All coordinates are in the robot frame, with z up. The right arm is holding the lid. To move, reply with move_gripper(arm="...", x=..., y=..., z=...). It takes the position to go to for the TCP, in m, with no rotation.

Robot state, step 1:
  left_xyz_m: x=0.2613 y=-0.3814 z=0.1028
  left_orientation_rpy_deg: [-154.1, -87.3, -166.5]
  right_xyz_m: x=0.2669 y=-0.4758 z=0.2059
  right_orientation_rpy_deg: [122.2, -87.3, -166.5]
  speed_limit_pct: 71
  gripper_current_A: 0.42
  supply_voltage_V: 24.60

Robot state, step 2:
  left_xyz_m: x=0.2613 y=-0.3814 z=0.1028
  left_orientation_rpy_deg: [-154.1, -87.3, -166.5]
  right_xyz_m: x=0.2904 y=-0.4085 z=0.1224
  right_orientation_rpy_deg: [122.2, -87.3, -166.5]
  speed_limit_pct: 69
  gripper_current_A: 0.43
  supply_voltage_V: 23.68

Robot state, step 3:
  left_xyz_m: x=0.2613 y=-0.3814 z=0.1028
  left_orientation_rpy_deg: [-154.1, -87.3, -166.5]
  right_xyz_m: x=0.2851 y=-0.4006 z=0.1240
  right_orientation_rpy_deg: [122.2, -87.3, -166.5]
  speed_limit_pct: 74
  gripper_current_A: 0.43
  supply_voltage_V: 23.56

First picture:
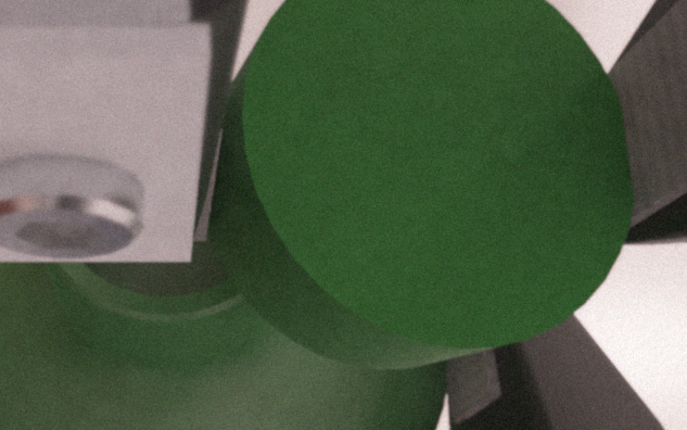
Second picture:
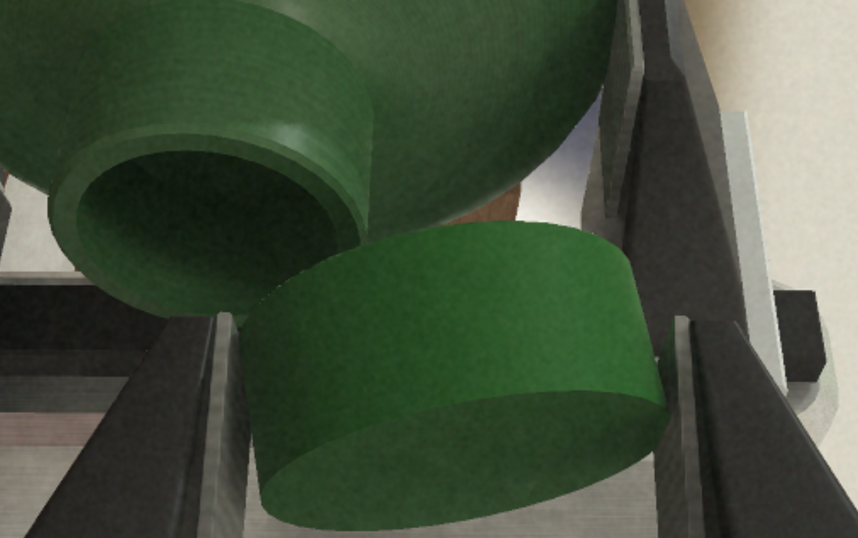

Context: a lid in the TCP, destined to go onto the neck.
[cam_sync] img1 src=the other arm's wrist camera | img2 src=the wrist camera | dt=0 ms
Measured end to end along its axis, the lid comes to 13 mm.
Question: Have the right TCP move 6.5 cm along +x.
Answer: move_gripper(arm="right", x=0.3501, y=-0.4006, z=0.1240)
